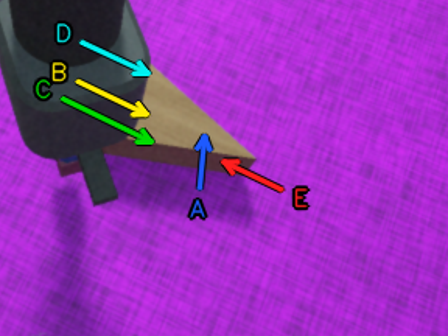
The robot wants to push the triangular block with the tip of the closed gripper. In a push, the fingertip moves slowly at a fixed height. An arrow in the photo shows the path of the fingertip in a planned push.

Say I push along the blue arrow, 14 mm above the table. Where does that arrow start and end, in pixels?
From (199, 188) to (204, 136)

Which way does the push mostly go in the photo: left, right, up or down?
up

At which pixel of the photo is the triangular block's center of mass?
(159, 124)

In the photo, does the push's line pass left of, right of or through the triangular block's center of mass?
Right of it

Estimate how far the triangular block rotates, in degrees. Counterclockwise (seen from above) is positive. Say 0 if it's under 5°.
29
